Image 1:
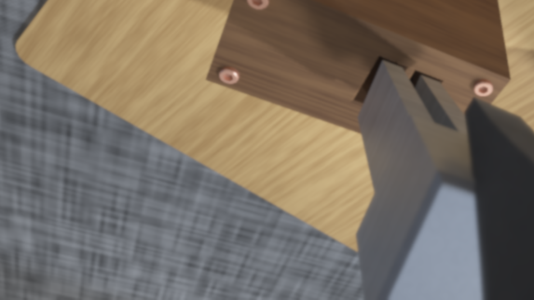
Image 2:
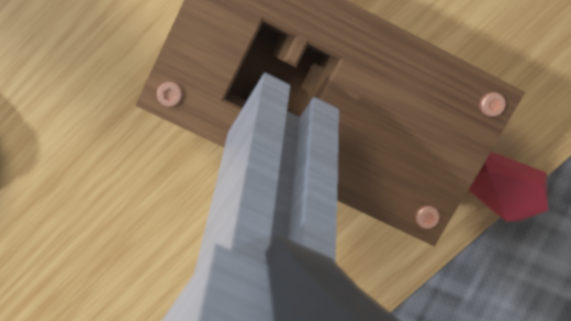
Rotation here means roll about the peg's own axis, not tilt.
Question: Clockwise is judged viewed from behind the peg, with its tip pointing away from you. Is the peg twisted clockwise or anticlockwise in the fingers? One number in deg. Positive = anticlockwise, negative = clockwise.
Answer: 0.4
